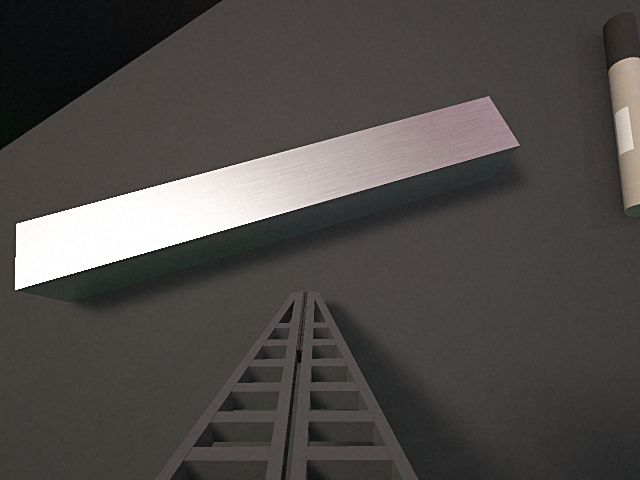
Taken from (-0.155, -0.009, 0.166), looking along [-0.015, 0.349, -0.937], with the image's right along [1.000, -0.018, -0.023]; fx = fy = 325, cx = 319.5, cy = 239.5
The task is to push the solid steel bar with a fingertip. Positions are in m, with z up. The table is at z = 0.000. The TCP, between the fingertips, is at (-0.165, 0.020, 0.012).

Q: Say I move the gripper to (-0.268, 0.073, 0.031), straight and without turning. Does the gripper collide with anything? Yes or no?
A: Yes

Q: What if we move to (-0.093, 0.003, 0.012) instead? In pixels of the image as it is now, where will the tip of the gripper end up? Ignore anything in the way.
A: (464, 331)

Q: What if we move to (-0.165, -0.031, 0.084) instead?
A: (284, 476)
